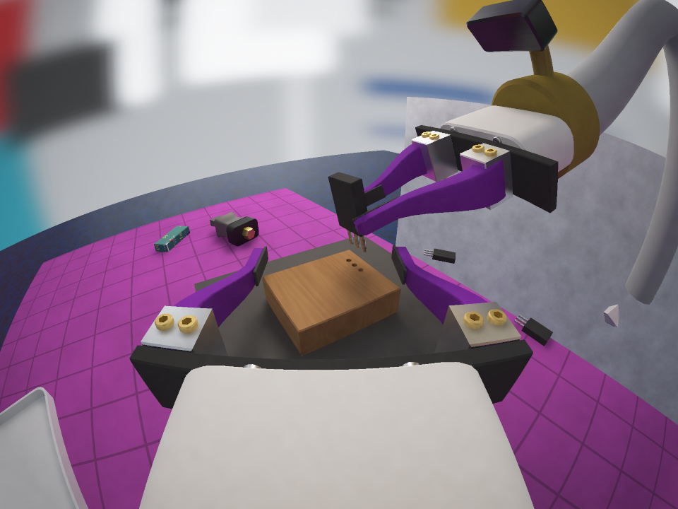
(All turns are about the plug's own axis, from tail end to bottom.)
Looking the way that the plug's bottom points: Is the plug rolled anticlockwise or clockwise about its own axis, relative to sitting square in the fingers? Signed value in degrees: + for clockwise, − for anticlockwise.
-18

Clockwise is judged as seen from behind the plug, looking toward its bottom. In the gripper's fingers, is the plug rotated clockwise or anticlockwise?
anticlockwise
